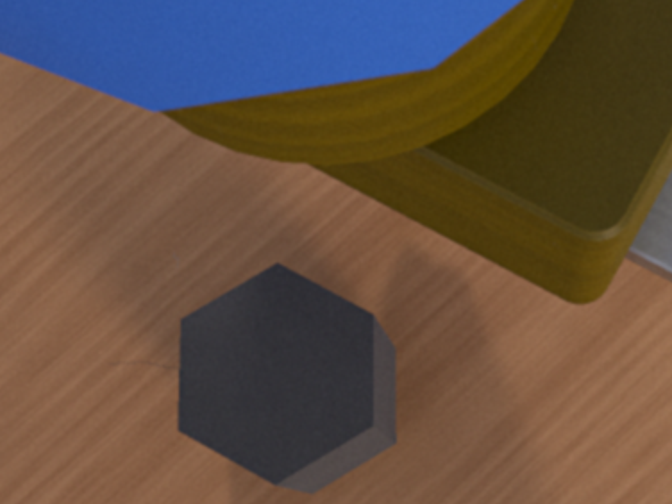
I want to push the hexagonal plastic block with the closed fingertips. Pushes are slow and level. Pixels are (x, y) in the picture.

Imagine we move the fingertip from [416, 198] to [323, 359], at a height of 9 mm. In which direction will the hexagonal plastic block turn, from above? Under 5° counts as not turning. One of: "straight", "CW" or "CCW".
straight

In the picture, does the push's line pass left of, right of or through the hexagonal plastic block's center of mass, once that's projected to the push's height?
Through it

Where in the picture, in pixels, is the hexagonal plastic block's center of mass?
[296, 385]

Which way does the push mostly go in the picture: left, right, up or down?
down
